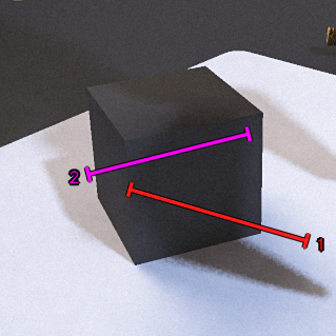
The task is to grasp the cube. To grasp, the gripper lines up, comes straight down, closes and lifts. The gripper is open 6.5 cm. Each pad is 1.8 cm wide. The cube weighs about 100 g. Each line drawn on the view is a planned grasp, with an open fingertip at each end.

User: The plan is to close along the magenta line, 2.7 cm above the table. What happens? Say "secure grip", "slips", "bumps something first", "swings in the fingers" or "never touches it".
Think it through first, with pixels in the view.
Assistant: Open fingertips: (88, 174) and (248, 133)
Way in: clear.
The fingers overlap it by 2.2 cm from their tips.
Width at the pads: 4.9 cm
Once gripped, the pads press on it head-on.
Weight: about 100 g
Center of mass: (172, 159), 0.1 cm horizontally from the middle of where it's gripped
The pads can hold that.
Answer: secure grip
